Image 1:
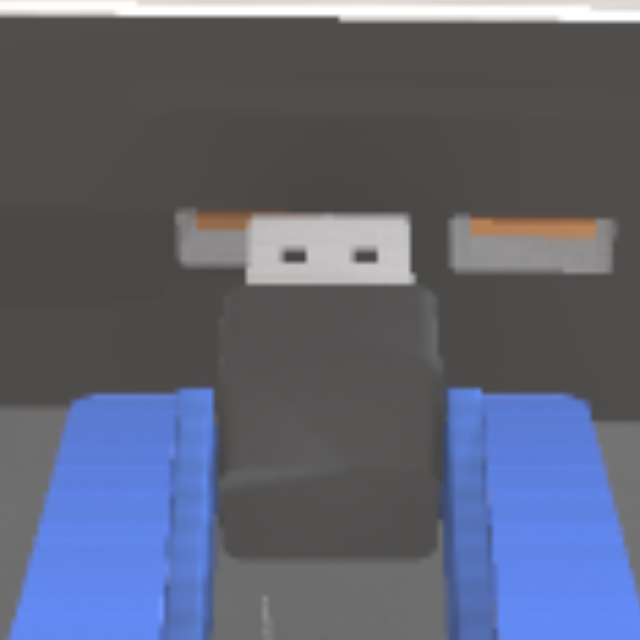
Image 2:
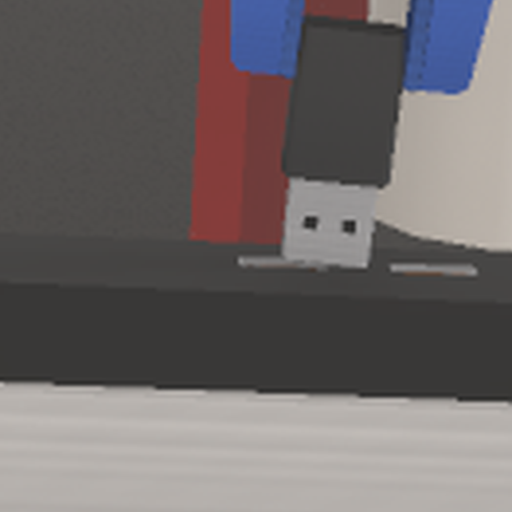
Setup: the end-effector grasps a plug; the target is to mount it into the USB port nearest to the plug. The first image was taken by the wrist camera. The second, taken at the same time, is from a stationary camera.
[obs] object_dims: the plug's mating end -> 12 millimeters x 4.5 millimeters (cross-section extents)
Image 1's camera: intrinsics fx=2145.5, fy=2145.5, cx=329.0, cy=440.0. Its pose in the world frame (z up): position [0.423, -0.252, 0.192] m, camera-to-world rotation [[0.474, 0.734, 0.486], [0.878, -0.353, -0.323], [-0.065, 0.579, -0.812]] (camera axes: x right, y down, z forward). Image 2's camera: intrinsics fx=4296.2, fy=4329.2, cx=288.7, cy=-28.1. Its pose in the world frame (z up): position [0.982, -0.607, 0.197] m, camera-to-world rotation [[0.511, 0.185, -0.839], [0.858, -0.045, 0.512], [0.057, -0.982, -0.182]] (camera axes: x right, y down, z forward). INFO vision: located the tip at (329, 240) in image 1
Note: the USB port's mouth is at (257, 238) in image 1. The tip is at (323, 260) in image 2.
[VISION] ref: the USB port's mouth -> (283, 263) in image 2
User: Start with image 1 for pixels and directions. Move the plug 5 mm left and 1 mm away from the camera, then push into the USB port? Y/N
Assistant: No. Swing the plug's tail end 3.9° left, pivoting on its tip. Then make that move, and guide it straight in.
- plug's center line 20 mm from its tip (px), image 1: (329, 393)
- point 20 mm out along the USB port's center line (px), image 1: (230, 384)
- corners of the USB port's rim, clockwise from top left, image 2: (238, 257), (326, 260), (328, 269), (239, 266)
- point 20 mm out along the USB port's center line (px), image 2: (291, 121)
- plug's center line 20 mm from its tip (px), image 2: (341, 120)
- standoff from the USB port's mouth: 1 mm
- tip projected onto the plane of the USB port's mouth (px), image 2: (323, 264)
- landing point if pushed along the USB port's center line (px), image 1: (329, 236)

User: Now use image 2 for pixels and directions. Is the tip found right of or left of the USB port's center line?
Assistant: right

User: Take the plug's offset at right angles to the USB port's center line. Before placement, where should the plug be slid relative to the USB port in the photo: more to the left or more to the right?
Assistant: It should be slid more to the left.

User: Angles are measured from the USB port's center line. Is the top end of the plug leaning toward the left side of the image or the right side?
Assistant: Right side

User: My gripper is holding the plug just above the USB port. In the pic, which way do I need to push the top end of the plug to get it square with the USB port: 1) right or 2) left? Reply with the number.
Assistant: 2

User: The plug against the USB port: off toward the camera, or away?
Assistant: away
